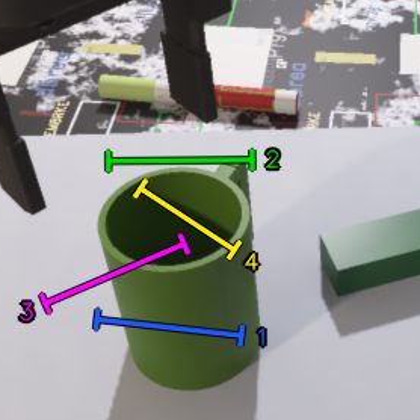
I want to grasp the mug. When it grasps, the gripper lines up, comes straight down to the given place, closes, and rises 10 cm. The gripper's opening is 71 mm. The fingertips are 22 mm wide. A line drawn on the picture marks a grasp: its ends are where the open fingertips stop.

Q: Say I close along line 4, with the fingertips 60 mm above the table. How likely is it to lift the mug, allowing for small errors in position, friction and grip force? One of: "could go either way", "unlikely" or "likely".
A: unlikely
